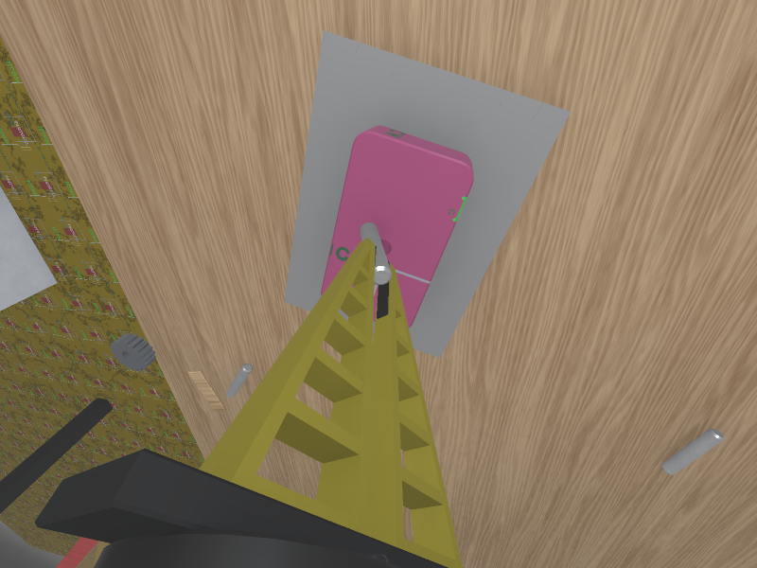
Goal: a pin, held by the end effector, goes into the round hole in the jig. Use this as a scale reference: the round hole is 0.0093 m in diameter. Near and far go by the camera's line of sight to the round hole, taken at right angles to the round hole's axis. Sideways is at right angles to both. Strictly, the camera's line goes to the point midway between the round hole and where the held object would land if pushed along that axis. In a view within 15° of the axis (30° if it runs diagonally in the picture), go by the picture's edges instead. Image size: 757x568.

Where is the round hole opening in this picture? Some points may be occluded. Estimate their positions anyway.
(383, 247)
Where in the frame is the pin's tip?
(368, 229)
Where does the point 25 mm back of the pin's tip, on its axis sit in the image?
(373, 249)
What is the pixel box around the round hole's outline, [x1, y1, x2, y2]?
[375, 239, 391, 255]
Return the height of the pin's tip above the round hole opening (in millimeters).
1.2 mm
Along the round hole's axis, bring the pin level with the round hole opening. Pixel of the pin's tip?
(368, 228)
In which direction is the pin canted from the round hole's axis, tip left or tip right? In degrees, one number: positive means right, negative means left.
-18
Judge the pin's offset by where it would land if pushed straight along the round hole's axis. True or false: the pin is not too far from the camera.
True
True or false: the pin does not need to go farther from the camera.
False
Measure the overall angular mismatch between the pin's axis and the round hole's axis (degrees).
20 degrees
